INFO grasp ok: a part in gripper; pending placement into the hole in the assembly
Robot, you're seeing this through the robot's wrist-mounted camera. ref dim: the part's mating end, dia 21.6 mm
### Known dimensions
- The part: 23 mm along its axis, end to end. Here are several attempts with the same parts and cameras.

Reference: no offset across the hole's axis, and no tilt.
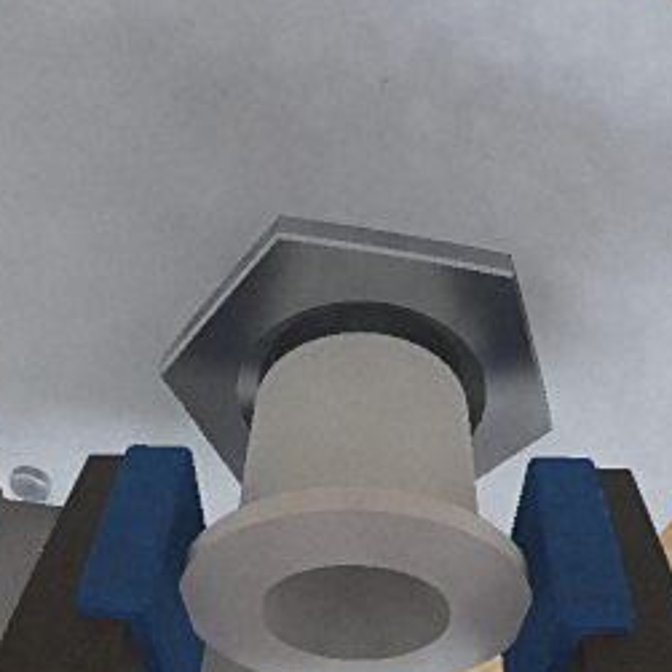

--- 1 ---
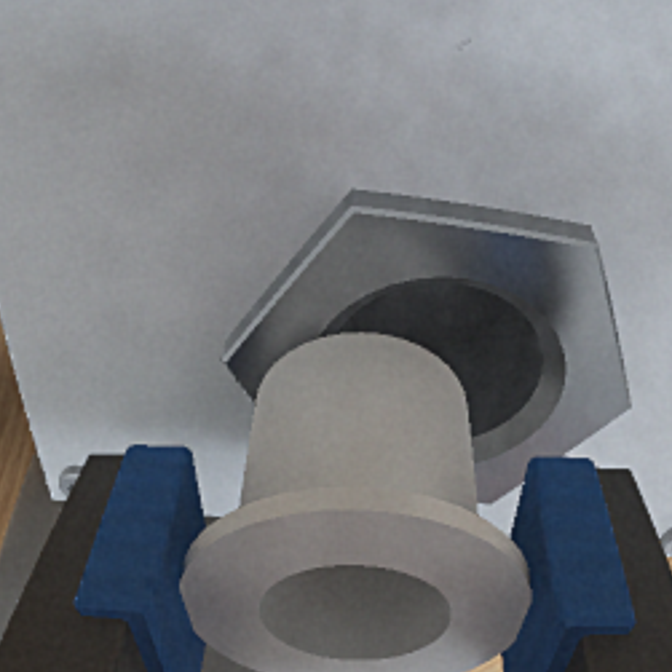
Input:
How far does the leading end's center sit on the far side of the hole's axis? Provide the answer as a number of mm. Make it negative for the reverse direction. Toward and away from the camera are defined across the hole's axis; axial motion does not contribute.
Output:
3.3
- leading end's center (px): (361, 415)

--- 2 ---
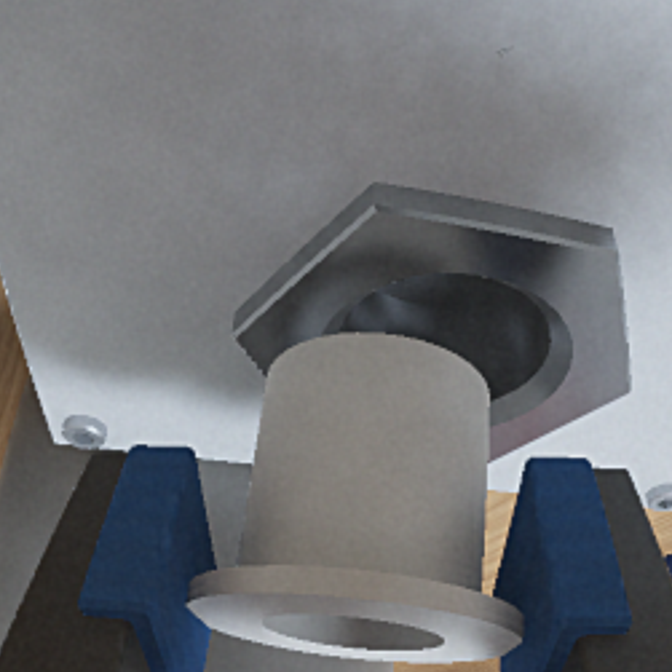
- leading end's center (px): (377, 394)

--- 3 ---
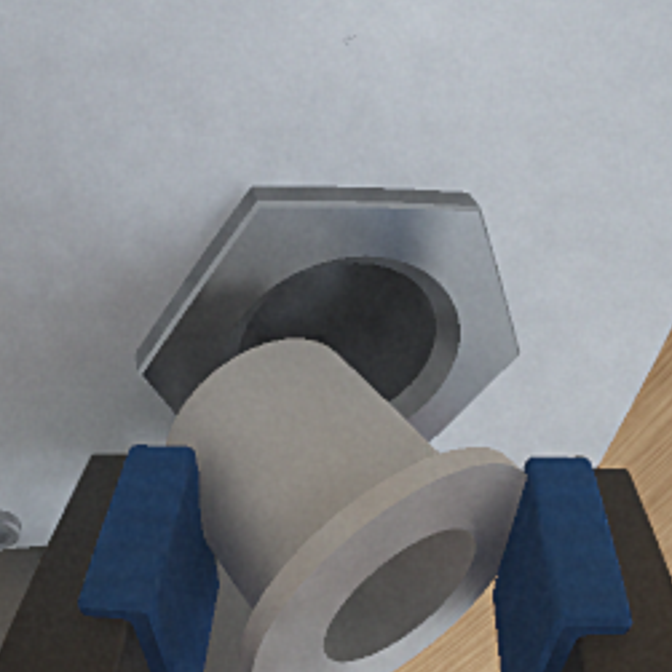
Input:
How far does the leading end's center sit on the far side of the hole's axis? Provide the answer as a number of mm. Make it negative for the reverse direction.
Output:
0.5
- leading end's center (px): (261, 431)

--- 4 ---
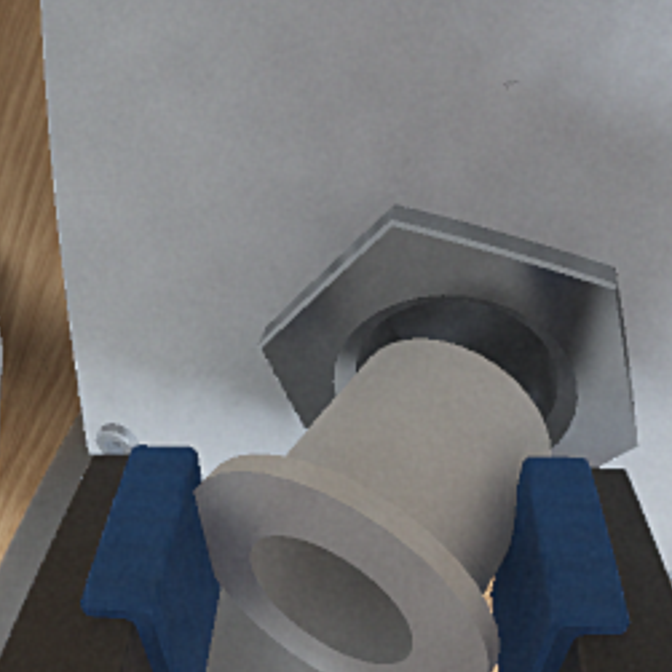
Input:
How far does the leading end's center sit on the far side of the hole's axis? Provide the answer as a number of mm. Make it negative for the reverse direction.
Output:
0.0
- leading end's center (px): (450, 429)

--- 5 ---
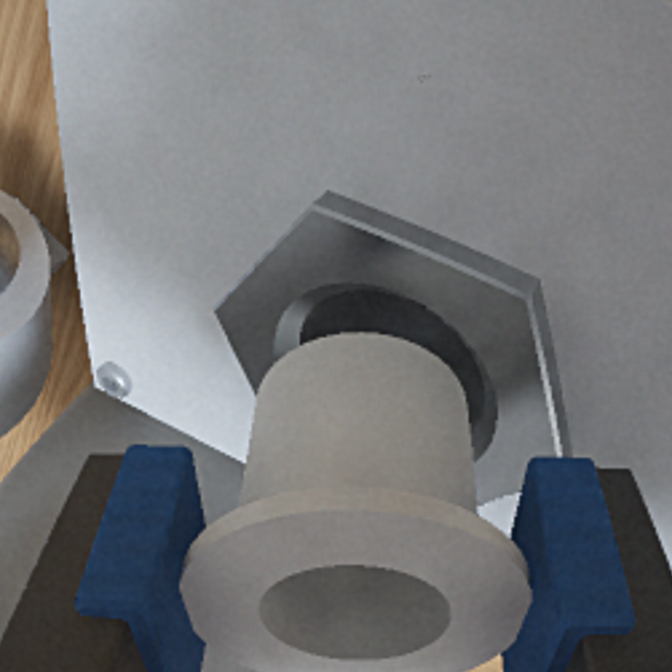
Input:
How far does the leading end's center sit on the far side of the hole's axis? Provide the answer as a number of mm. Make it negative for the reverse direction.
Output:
0.0
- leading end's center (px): (361, 415)

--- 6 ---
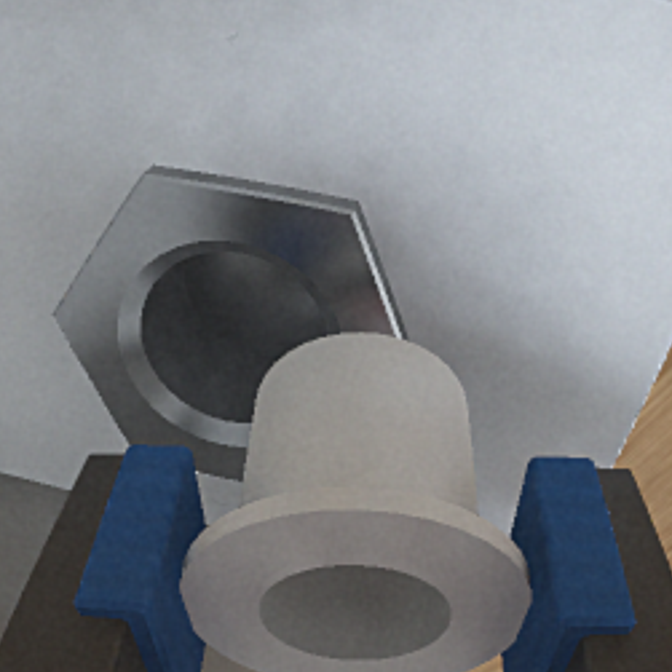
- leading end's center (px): (361, 415)

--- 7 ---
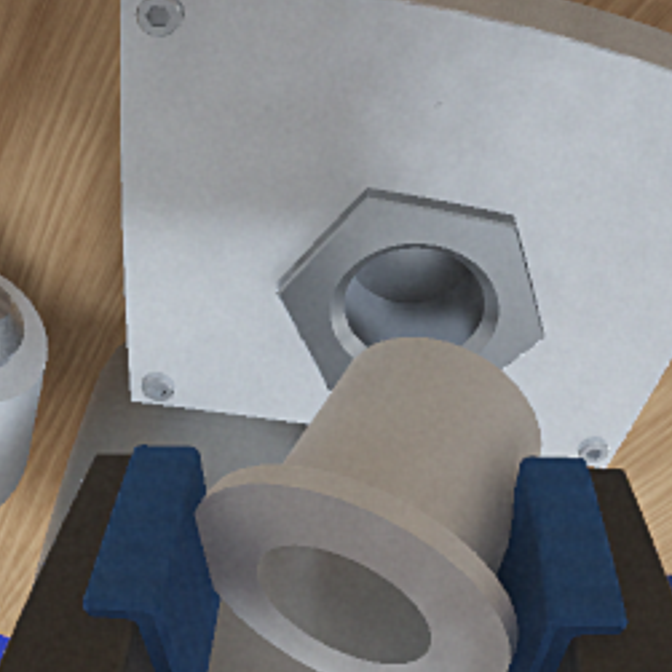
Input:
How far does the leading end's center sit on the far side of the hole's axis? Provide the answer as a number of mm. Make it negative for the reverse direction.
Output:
-15.3
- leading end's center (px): (438, 425)
